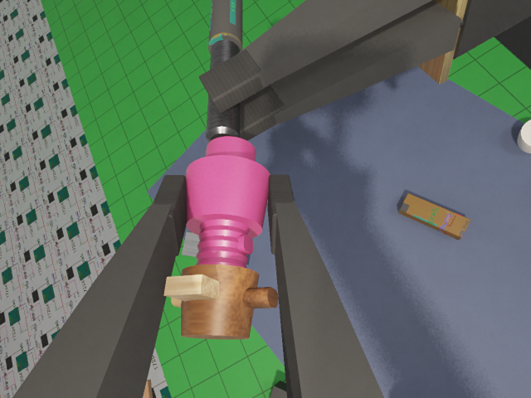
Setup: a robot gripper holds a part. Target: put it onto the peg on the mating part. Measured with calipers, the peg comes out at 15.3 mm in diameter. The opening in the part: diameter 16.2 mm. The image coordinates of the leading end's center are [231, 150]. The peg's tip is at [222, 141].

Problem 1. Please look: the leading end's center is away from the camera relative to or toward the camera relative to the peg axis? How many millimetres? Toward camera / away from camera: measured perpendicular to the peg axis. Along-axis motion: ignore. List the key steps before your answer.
Leading end at [231, 150], peg at [222, 141]
Gap along the axis ≈ 2.5 mm
Pushed straight on, it lands at [231, 146]
Its miss has a component of 4.5 px away from the camera
Scale that way ≈ 1.35 px/mm
Offset = 4.5 / 1.35 = 3.3 mm
Final answer: Away, 3.3 mm
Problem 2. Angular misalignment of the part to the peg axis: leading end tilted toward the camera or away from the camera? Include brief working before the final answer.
Leading end at [231, 150]
50 mm back along its center line: [222, 257]
If it were straight, that would be at [229, 255]
The difference has a component of 2.1 px away from the camera
At about 0.83 px/mm, that's 2.1 / 0.83 = 2.5 mm
Its back end leans asin(2.5 / 50) = 3° that way, so its leading end points toward the camera
Final answer: Toward
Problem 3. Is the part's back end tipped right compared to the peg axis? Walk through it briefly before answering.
Leading end at [231, 150]
50 mm back along its center line: [222, 257]
If it were straight, that would be at [229, 255]
The difference has a component of 7.6 px left
At about 2.58 px/mm, that's 7.6 / 2.58 = 2.9 mm
Its back end leans asin(2.9 / 50) = 3° that way, so its leading end points right
Final answer: No
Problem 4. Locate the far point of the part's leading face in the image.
[230, 163]
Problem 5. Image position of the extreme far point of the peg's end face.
[222, 148]
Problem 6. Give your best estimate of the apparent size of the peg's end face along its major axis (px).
25 px
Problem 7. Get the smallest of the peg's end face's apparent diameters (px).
16 px
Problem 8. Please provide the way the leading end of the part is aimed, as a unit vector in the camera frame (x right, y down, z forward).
[0.02, -0.90, 0.43]
